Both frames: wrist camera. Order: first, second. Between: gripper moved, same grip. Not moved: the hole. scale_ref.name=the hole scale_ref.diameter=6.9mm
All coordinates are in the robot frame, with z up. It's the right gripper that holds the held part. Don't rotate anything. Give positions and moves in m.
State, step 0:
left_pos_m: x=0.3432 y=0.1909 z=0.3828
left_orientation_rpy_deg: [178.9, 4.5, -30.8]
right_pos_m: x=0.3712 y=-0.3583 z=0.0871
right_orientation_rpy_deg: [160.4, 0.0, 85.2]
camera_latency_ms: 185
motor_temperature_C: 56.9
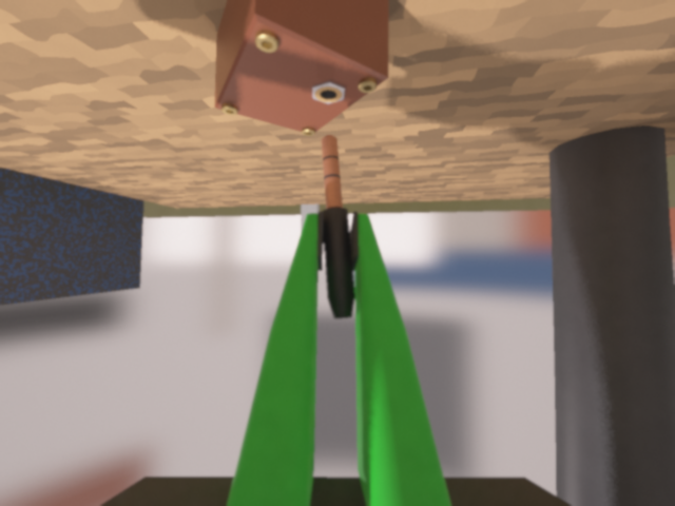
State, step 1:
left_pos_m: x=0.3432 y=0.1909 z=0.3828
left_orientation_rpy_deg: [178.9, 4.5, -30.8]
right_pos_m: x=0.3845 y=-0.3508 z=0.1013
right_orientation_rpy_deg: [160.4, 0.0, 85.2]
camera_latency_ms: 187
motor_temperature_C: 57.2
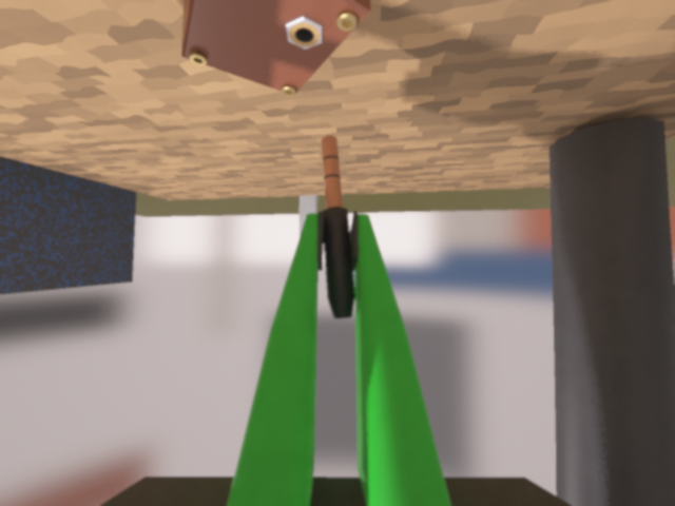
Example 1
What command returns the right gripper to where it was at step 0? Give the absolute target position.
x=0.3712 y=-0.3583 z=0.0871
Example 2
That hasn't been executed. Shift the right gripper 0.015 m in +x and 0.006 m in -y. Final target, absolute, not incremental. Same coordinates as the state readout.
x=0.3995 y=-0.3568 z=0.1013
